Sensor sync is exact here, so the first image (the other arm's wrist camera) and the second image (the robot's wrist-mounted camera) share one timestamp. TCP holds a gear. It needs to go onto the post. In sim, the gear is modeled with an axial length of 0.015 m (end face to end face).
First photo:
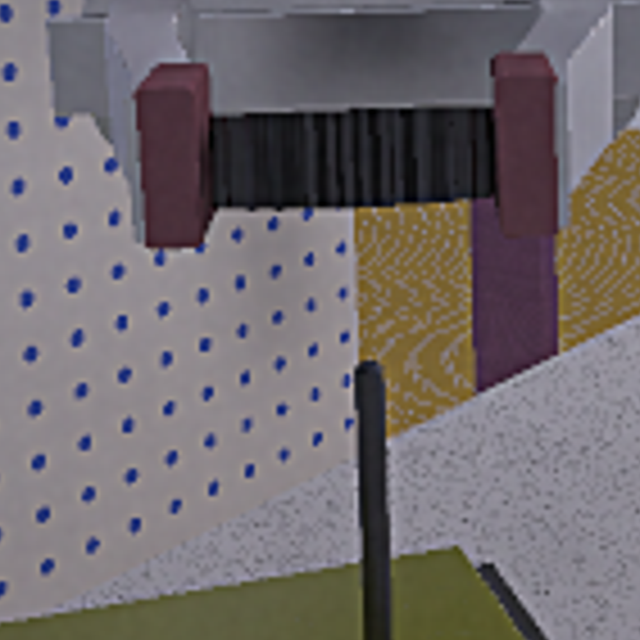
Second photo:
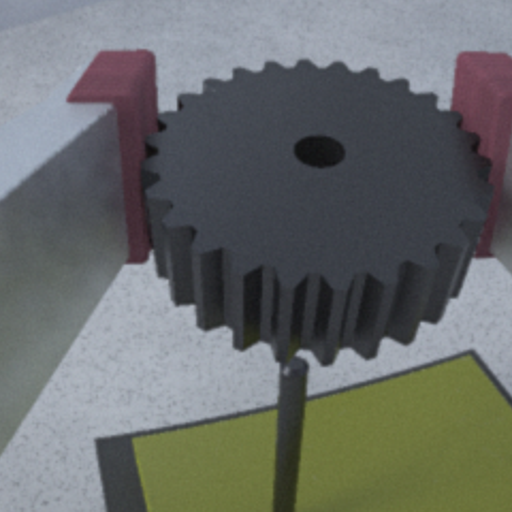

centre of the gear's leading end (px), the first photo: [355, 201]
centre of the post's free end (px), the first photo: [368, 363]
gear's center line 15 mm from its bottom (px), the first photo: [351, 112]
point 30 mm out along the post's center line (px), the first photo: [362, 193]
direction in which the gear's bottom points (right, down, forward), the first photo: [0.04, 1.00, -0.02]
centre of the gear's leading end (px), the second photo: [311, 230]
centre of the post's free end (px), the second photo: [294, 362]
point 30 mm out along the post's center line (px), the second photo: [302, 221]
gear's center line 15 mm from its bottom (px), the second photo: [319, 152]
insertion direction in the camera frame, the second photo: [0.00, 0.91, 0.41]
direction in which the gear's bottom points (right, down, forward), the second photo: [0.00, 0.82, 0.58]
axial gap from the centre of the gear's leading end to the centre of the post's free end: 29 mm
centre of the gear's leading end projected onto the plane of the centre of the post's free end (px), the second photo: [302, 364]
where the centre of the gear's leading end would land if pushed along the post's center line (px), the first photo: [361, 363]

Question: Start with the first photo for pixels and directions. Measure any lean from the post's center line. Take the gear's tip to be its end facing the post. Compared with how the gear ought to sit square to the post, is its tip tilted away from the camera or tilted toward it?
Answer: Toward it

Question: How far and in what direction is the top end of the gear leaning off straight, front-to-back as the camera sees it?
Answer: 11° away from the camera

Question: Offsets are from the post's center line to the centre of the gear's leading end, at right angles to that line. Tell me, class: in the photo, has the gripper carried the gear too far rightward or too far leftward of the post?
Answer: It has carried it too far leftward.

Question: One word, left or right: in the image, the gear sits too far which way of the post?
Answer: left
